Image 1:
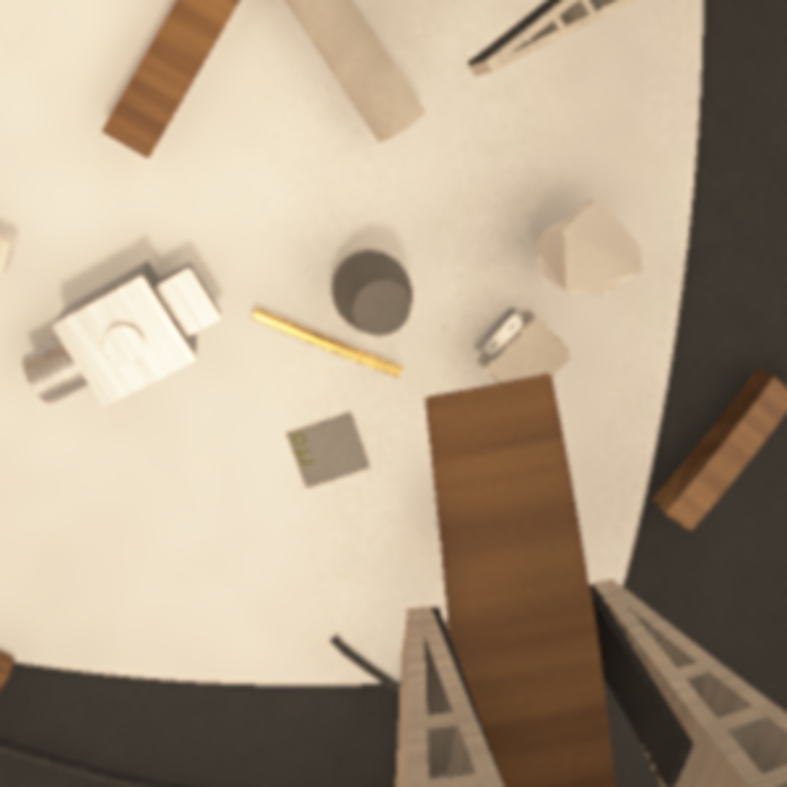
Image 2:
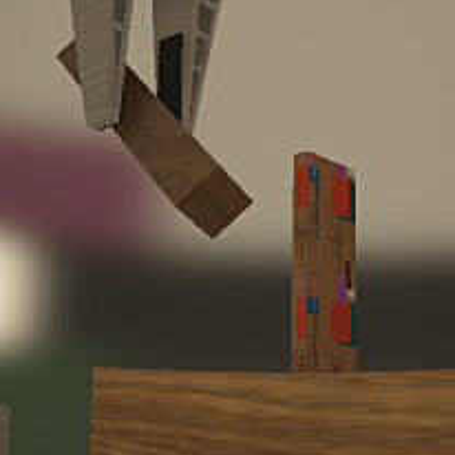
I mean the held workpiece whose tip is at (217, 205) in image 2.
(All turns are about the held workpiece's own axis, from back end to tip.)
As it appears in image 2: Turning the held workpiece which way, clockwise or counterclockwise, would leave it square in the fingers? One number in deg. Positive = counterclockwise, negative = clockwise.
16.7
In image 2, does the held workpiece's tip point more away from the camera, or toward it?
toward
